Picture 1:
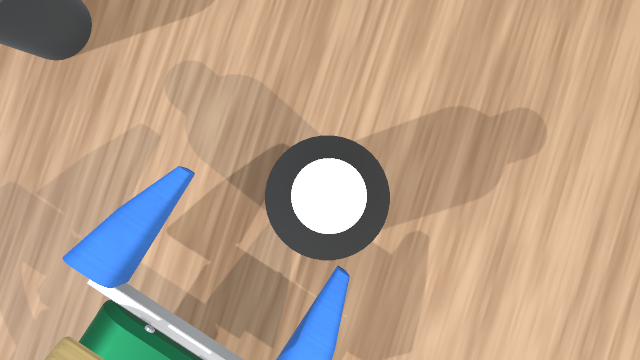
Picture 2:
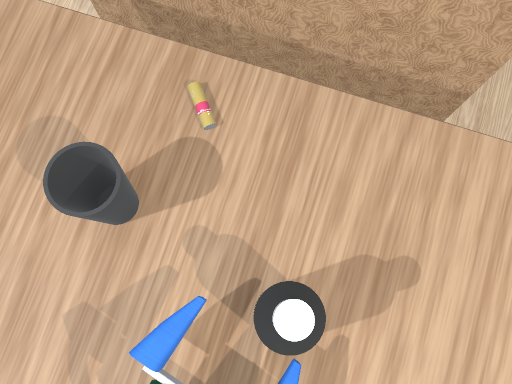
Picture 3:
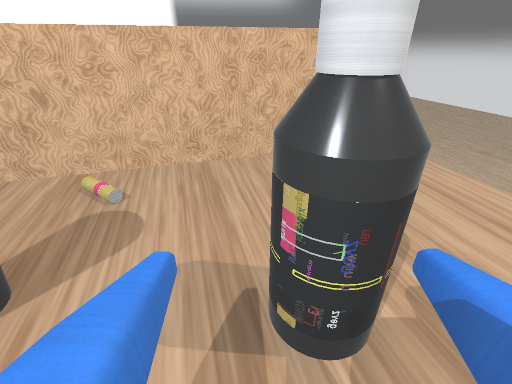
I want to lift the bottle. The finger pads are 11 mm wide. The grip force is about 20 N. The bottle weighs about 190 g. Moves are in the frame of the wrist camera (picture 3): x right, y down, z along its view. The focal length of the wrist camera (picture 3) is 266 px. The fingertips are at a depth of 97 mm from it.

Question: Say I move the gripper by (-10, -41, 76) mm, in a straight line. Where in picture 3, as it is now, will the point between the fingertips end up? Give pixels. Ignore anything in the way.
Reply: (262, 167)

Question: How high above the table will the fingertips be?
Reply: 59 mm

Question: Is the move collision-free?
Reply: No

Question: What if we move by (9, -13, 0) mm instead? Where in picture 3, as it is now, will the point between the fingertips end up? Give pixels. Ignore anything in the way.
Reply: (321, 225)

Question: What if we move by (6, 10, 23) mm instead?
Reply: (301, 269)

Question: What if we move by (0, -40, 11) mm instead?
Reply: (291, 156)

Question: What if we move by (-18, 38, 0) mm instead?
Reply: (246, 364)

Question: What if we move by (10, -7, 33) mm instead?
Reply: (306, 229)

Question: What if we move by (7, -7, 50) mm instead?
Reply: (295, 224)
